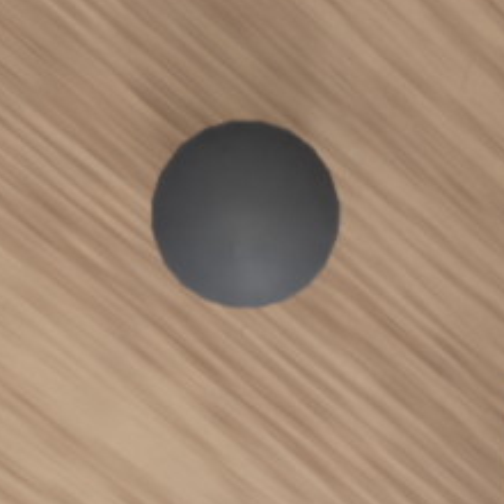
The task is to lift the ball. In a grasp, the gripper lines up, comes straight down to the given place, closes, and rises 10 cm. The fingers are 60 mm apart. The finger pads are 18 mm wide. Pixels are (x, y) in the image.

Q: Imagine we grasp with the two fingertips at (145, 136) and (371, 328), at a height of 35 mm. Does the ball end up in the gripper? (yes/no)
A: no
